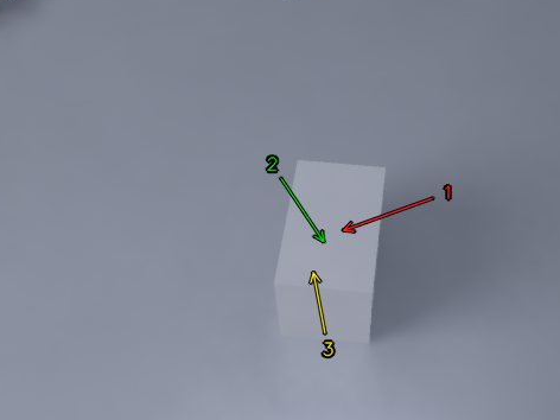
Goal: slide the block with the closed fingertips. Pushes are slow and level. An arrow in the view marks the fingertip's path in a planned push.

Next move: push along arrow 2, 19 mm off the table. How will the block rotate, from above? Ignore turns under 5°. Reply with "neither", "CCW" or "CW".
CW
